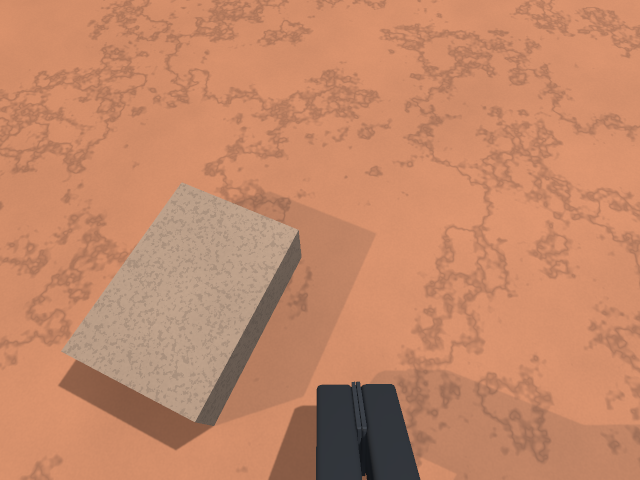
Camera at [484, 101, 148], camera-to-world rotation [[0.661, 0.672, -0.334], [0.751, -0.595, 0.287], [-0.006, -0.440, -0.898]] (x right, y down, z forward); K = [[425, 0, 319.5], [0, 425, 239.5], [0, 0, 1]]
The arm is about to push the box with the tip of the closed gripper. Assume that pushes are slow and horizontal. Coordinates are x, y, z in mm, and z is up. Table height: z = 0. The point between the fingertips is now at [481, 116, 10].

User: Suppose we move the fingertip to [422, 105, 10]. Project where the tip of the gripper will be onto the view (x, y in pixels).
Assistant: [211, 290]

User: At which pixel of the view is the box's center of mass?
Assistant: [197, 298]

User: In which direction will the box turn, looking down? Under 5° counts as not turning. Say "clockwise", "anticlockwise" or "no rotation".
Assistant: anticlockwise

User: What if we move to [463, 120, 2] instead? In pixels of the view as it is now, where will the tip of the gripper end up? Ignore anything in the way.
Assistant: [326, 355]

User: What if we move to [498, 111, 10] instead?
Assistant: [383, 464]
